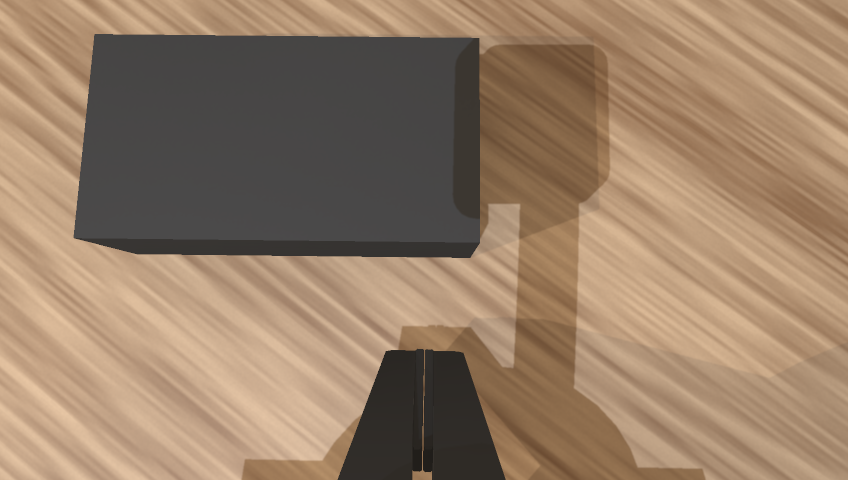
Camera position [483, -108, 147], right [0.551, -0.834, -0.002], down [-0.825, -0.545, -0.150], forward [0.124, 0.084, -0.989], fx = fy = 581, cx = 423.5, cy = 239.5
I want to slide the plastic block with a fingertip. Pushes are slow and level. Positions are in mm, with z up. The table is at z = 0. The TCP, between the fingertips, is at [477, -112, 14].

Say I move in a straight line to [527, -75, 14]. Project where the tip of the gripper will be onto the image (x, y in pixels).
[412, 97]

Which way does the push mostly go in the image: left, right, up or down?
up

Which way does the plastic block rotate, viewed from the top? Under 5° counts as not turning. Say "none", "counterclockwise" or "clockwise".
counterclockwise
